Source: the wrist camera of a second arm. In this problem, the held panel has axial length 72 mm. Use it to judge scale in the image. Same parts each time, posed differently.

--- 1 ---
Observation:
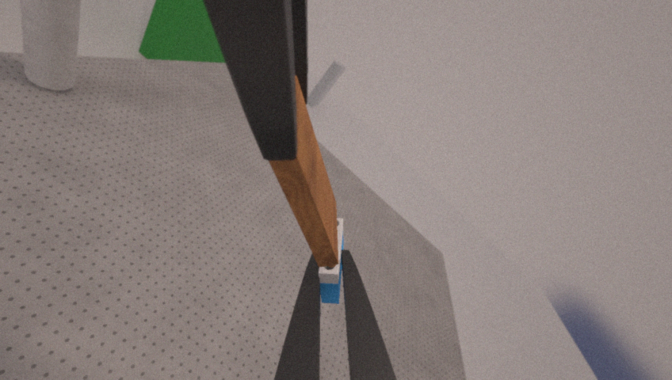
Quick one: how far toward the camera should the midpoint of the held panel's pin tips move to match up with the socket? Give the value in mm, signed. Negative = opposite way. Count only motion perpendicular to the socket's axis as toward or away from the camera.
0.0
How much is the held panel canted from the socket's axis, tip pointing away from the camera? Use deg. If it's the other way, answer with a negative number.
3
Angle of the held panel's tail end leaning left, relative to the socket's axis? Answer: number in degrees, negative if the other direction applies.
12
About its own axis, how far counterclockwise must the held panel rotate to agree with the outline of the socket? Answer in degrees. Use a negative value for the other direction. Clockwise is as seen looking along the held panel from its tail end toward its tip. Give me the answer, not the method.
-6
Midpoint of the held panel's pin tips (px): [332, 240]
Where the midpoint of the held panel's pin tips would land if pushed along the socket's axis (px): [332, 242]

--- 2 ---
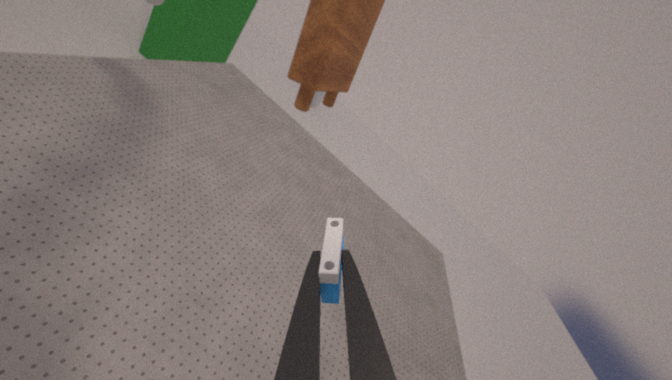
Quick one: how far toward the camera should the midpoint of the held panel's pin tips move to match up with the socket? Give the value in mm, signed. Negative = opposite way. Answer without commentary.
-4.6
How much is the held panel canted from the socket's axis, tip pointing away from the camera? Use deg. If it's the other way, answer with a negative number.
-10
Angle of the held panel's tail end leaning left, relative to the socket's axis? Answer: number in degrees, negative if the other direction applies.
-24
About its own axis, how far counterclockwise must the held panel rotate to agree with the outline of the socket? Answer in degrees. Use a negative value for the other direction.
12
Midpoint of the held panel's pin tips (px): [315, 107]
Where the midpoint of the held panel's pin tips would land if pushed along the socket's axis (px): [325, 250]

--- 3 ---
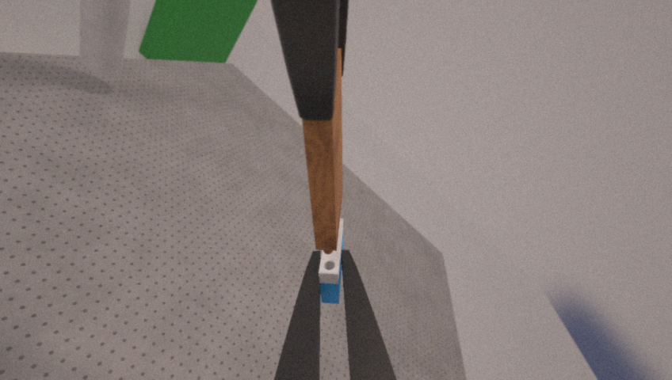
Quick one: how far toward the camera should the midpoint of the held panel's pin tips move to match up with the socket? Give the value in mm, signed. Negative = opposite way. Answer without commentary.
0.0
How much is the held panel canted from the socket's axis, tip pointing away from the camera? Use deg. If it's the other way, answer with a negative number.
0
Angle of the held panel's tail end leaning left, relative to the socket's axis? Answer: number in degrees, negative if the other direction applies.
0
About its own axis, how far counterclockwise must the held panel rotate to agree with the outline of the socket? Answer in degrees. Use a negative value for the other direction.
0
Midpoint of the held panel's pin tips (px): [331, 228]
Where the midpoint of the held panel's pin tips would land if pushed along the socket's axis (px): [332, 242]

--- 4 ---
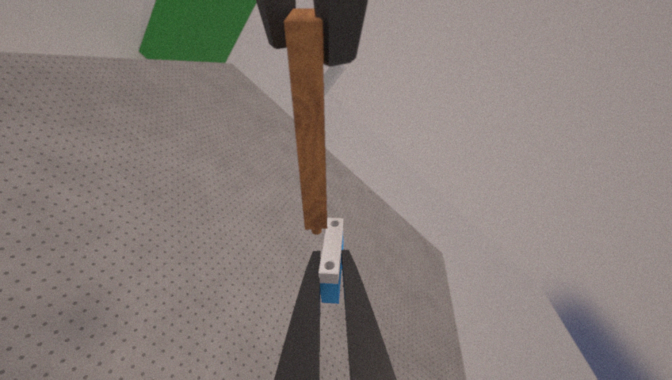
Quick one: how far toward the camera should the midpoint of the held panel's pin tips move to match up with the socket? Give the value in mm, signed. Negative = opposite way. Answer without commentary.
0.7
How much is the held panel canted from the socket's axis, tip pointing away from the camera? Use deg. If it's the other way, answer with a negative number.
0
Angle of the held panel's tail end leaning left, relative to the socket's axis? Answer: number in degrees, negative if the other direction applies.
-1
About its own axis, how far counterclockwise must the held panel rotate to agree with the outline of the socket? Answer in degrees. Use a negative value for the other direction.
-9
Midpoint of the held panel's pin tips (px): [316, 209]
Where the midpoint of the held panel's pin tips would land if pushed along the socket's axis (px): [319, 242]

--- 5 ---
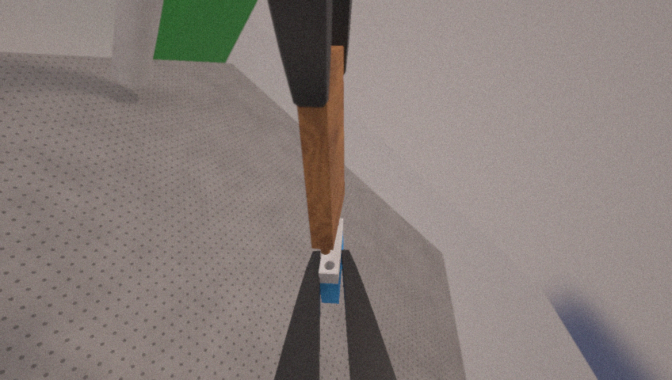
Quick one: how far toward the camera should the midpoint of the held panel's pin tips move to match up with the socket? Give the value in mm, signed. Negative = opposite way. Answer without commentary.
-2.6
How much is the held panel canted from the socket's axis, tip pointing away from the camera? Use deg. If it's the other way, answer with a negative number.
-4
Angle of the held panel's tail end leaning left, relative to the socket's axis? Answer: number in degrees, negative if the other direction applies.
0
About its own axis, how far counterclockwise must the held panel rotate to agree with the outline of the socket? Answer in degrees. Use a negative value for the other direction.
3
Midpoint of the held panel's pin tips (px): [330, 230]
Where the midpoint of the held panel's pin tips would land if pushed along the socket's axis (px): [331, 246]

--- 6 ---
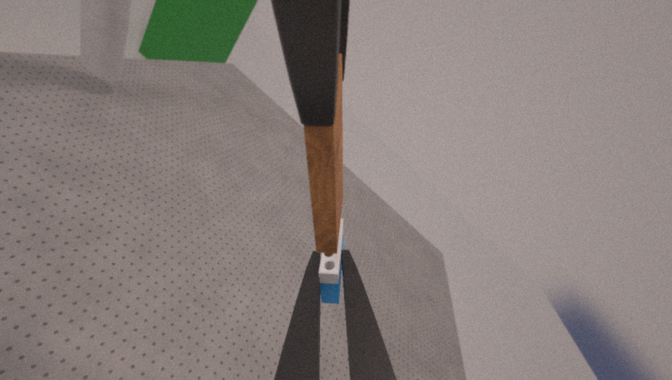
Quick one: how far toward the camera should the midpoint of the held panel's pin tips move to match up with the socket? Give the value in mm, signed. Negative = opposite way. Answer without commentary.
-0.1
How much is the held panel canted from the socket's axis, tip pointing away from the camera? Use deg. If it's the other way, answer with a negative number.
0
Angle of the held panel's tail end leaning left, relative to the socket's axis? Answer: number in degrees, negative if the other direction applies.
0
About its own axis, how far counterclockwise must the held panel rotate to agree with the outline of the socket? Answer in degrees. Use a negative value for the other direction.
0
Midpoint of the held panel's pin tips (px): [331, 231]
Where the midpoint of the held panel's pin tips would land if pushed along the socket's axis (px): [332, 242]

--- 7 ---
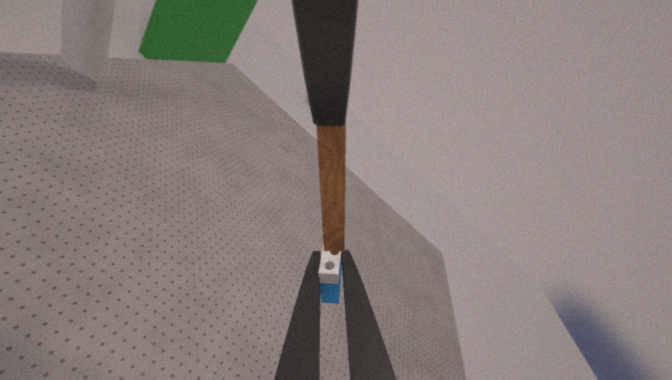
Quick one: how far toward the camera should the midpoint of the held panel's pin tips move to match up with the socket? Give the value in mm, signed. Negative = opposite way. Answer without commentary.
1.1
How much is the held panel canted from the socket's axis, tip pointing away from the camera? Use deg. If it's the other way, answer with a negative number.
0
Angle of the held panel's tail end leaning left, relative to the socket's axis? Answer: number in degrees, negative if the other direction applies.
-1
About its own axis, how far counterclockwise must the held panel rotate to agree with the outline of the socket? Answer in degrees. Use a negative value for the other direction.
-4
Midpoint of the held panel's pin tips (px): [335, 230]
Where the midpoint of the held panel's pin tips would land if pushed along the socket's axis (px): [335, 240]

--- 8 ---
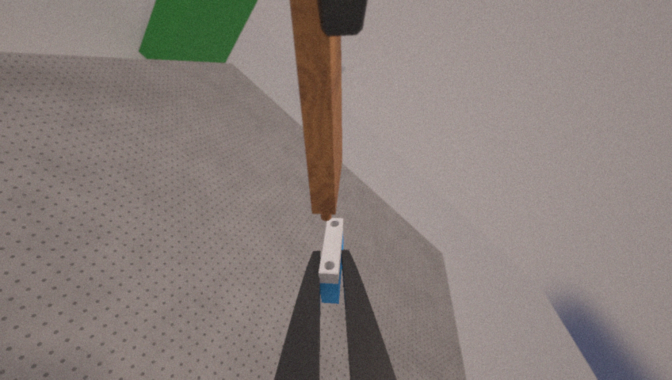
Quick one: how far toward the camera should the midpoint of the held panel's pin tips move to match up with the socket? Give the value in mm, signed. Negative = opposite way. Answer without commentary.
0.0
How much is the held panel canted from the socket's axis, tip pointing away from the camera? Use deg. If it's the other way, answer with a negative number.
0
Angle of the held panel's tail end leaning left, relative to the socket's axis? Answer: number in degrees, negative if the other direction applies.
0
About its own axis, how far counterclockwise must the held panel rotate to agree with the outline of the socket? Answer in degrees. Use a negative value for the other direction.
0
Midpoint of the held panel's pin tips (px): [329, 196]
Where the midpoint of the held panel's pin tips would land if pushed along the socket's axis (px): [332, 242]
